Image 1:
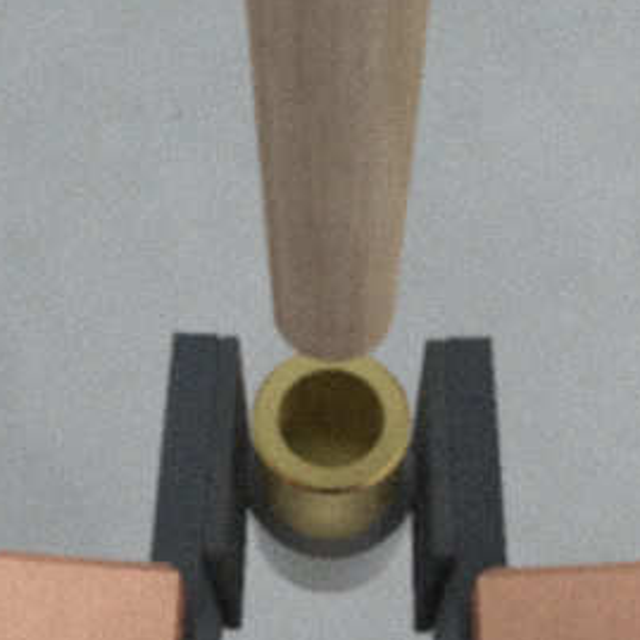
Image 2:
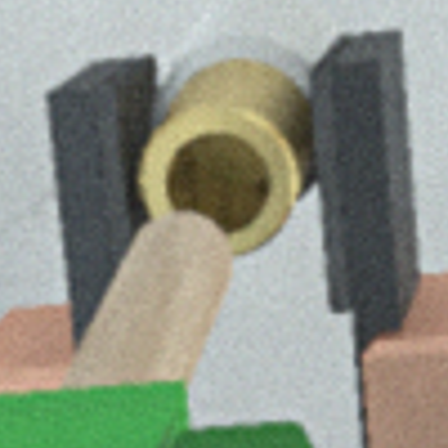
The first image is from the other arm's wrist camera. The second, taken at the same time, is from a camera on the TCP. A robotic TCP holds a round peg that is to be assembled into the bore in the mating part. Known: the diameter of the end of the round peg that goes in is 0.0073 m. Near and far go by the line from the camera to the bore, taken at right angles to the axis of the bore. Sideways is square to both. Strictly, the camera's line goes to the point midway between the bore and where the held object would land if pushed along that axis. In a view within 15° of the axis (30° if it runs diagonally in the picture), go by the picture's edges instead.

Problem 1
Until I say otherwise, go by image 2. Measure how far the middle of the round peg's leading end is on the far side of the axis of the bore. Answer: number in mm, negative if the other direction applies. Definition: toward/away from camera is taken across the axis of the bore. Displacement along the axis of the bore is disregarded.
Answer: -0.1
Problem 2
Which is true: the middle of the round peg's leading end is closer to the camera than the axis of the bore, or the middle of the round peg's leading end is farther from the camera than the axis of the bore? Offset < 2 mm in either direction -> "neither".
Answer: neither
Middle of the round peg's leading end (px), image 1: (333, 307)
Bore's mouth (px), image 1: (331, 417)
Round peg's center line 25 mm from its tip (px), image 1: (337, 51)
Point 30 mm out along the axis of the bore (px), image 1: (334, 226)
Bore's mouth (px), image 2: (217, 184)
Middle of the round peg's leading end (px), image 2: (182, 262)
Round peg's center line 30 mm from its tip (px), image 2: (113, 413)
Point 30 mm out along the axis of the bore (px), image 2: (160, 310)
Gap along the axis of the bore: 19.9 mm
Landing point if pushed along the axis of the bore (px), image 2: (218, 183)
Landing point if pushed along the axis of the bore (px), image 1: (331, 416)
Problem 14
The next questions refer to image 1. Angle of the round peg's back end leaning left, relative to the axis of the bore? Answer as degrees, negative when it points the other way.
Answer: 0
